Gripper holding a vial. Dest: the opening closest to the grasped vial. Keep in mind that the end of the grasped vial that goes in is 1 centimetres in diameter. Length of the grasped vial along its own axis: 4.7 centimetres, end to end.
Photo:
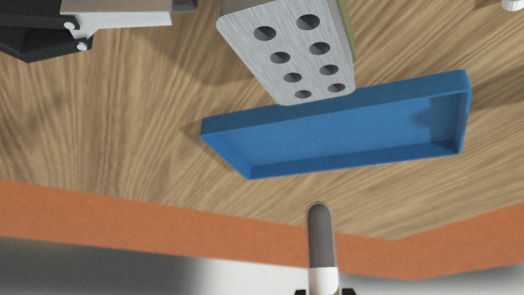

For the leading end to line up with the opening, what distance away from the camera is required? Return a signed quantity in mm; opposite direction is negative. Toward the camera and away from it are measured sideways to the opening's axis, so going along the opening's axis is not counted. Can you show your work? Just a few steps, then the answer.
Leading end at [318, 201], opening at [307, 22]
Gap along the axis ≈ 81.1 mm
Pushed straight in, it lands at [306, 20]
Its miss has a component of 2.3 px towards the camera
Scale that way ≈ 1.51 px/mm
Offset = 2.3 / 1.51 = 1.5 mm
So: 1.5
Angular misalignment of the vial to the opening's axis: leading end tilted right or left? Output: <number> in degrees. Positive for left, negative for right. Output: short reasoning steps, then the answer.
Leading end at [318, 201]
30 mm back along its center line: [323, 289]
If it were straight, that would be at [323, 290]
The difference has a component of 0.4 px right
At about 2.99 px/mm, that's 0.4 / 2.99 = 0.1 mm
Its tail end leans asin(0.1 / 30) = 0° that way
So: 0
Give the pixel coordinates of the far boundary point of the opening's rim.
[308, 30]
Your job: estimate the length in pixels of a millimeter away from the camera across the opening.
1.5
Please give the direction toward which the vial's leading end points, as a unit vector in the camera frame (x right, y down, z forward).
[-0.03, -0.94, 0.34]
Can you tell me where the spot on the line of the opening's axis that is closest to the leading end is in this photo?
[319, 202]
